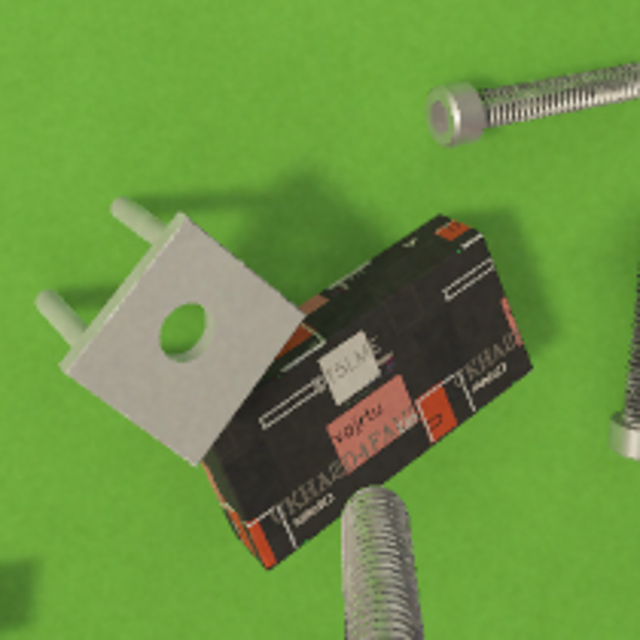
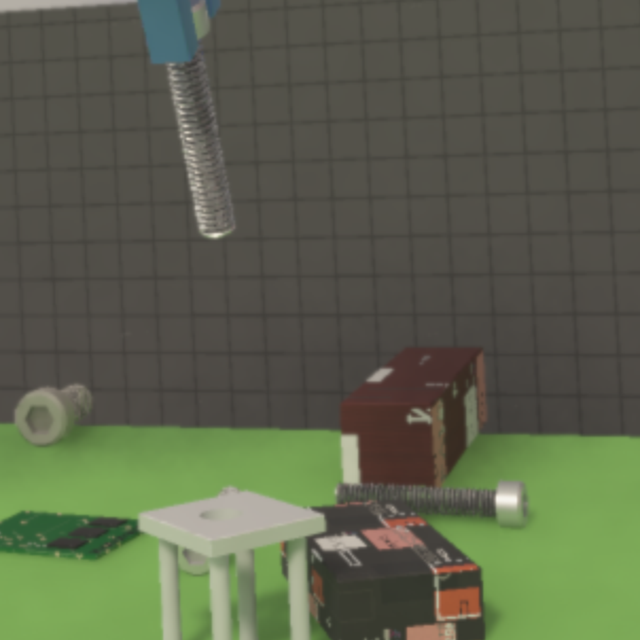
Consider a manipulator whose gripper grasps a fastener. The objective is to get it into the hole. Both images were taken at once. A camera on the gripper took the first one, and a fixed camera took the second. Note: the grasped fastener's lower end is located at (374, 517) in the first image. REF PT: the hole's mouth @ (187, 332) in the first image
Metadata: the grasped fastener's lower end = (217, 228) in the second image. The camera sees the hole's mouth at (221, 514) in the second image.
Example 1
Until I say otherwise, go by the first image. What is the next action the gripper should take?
Swing the fastener's back end 27 deg right, pivoting on its leading end. Move the fastener 2.9 mm up in the image. Then slide it straight in.
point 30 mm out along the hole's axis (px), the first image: (250, 387)
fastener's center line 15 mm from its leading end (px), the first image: (379, 572)
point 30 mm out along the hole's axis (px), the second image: (215, 400)
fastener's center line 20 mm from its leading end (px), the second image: (204, 162)
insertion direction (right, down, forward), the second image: [0.05, 1.00, -0.02]
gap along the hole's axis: 75.2 mm
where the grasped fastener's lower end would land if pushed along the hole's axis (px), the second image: (231, 515)
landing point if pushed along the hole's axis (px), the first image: (185, 348)
